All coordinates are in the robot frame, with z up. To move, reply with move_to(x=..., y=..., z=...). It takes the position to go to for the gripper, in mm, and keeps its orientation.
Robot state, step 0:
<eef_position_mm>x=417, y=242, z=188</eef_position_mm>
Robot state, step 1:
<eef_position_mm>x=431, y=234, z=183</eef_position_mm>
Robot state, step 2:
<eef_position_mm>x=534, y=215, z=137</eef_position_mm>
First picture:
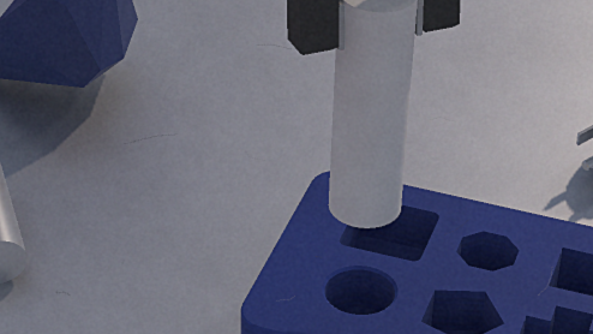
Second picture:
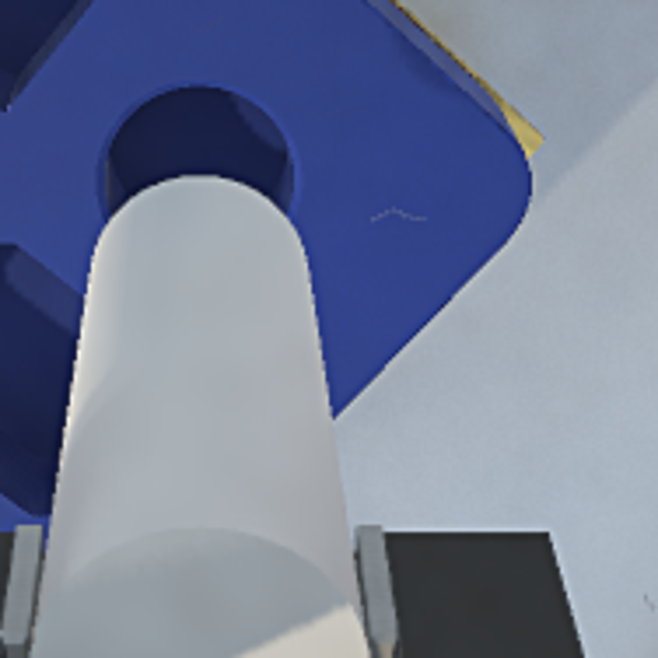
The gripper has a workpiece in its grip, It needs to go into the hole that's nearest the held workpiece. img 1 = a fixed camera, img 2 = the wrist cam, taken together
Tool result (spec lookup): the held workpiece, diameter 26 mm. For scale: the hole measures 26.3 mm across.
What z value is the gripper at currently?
137 mm

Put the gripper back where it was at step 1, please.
move_to(x=431, y=234, z=183)
